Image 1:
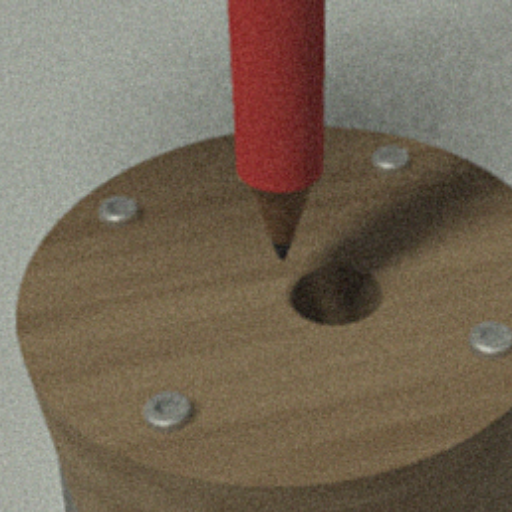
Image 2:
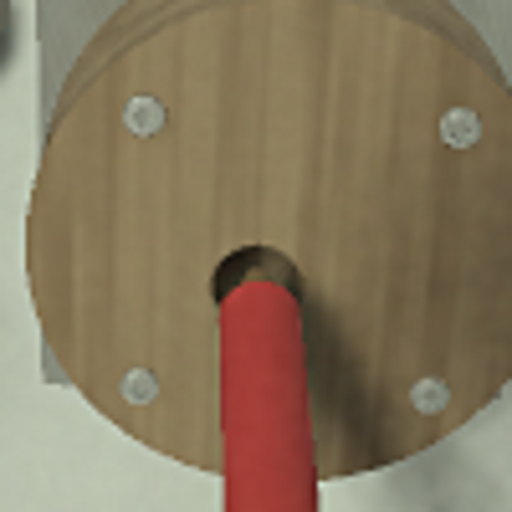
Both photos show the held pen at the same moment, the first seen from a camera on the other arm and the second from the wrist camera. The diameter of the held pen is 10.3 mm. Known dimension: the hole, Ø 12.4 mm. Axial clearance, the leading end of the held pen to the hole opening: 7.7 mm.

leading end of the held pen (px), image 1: (282, 257)
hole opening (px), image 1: (336, 291)
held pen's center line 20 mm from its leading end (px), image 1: (279, 111)
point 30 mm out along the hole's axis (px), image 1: (327, 82)
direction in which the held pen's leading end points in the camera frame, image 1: [-0.03, 0.67, 0.74]
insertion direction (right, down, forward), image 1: [0.03, 0.65, 0.76]
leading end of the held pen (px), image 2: (256, 266)
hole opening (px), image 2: (256, 288)
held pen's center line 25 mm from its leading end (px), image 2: (262, 368)
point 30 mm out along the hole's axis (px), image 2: (261, 397)
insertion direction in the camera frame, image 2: [-0.02, -0.54, 0.84]
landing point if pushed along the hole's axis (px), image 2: (255, 242)
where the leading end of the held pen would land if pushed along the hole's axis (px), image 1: (286, 304)
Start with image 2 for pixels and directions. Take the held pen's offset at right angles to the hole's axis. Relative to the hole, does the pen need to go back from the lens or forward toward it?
Back from the lens, 7.0 mm.
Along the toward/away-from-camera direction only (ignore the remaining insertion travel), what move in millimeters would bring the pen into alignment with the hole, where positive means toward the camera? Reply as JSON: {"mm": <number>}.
{"mm": -7.0}
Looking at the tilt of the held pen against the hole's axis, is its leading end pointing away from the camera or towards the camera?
towards
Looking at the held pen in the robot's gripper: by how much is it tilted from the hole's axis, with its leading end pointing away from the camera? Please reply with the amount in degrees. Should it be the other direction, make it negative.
-4
